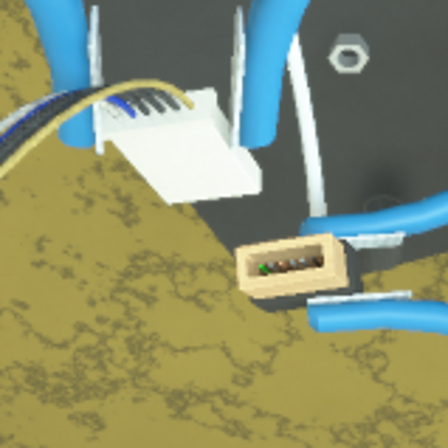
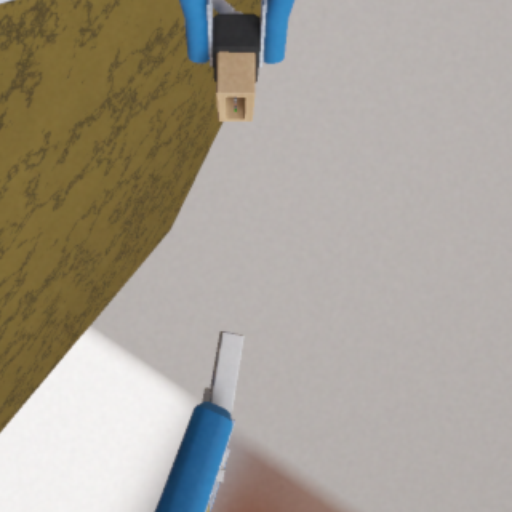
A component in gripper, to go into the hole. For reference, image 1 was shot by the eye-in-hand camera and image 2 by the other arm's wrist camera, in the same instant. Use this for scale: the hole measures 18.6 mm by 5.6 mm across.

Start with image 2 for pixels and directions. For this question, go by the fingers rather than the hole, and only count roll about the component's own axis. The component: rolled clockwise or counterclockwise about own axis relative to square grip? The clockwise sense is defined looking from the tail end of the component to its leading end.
Clockwise
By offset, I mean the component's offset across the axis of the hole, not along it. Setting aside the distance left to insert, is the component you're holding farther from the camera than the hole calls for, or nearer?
Nearer
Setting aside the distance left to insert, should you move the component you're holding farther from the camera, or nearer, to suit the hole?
Farther
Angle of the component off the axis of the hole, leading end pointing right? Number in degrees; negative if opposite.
10
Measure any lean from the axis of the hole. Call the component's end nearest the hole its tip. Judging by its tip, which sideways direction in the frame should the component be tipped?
Left
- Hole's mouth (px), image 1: x=284, y=260
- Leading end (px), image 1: x=213, y=187
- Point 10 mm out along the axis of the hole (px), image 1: x=271, y=251
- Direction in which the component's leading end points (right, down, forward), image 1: [0.36, 0.47, 0.81]
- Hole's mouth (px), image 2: x=235, y=108
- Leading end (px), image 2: x=231, y=332
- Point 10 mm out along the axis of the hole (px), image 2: x=235, y=143
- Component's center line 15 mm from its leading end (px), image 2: x=219, y=403
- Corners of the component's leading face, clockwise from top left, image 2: x=220, y=330, x=222, y=330, x=244, y=335, x=239, y=334
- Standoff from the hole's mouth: 57.9 mm
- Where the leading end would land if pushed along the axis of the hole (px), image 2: x=234, y=104
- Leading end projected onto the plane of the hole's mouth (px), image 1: x=299, y=257
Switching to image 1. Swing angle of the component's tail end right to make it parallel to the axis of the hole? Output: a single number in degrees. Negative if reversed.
0
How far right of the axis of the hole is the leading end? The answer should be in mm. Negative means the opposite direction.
3.6
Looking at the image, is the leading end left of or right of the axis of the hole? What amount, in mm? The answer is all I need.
Right, 3.6 mm
